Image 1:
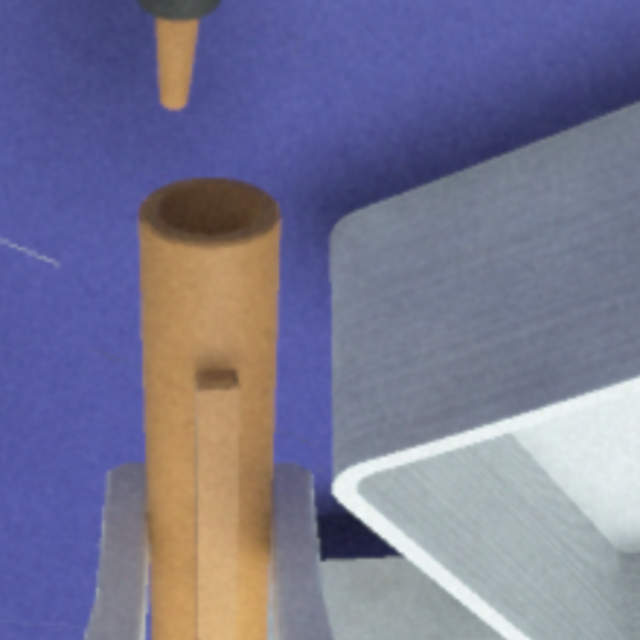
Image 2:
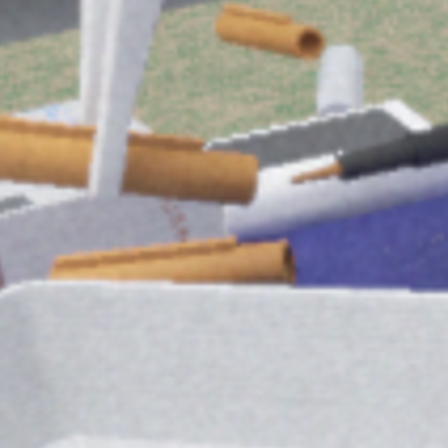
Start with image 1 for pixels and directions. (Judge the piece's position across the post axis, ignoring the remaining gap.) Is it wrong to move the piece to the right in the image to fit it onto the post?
Yes
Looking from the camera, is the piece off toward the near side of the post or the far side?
Near side
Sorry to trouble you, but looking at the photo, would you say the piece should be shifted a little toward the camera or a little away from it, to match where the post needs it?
away
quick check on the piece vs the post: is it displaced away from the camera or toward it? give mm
toward the camera, 2.8 mm
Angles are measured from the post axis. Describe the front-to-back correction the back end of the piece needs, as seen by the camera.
Leaning away from the camera
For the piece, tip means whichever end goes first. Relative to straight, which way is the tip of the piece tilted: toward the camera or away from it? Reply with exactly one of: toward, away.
away
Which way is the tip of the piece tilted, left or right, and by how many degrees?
Left, 3 degrees
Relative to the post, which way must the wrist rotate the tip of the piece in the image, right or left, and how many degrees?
Right, 3 degrees
